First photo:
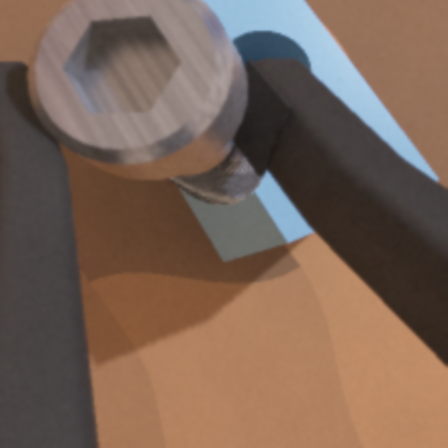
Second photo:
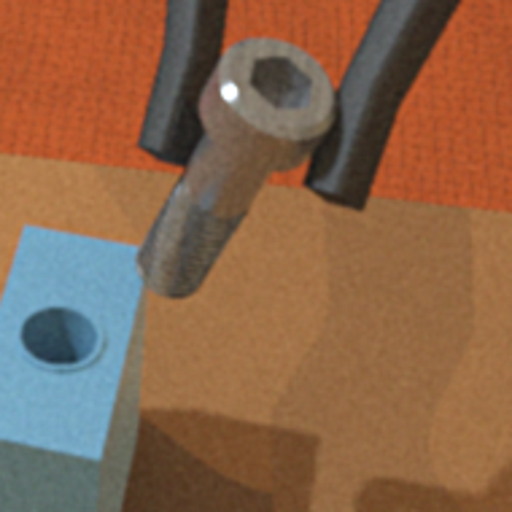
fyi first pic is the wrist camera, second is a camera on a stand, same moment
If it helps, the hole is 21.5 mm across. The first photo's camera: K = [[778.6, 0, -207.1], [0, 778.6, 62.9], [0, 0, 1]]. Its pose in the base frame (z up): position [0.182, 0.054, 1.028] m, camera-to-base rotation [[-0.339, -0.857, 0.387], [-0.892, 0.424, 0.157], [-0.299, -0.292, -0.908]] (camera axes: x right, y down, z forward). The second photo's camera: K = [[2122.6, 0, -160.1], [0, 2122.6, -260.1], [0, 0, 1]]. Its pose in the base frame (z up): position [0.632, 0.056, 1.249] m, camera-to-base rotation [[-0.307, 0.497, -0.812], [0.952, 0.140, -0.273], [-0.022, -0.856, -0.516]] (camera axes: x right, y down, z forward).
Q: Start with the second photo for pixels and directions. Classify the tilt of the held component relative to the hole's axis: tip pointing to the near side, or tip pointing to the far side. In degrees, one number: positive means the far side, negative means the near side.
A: +11

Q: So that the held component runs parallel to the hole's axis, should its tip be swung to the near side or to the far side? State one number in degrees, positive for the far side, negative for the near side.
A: -11

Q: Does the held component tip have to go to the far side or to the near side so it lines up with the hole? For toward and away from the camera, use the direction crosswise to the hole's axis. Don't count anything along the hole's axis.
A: near side

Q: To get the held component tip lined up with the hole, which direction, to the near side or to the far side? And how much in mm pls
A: near side, 15.1 mm

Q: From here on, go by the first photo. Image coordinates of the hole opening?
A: (264, 68)

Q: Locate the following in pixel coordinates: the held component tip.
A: (219, 165)

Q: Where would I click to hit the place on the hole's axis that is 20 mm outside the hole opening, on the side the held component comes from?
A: (285, 44)

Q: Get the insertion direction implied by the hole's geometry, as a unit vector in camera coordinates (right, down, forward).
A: [0.30, 0.29, 0.91]

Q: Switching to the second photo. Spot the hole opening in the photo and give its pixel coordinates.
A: (59, 335)

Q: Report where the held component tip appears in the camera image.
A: (168, 269)

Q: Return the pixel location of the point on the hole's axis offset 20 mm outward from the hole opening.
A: (61, 283)

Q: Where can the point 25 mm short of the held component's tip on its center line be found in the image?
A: (197, 220)

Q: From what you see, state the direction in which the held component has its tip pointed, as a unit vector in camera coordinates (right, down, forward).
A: [-0.21, 0.70, 0.69]

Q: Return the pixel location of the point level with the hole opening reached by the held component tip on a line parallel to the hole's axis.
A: (165, 305)

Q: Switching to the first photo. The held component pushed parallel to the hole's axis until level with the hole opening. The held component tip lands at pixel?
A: (208, 174)
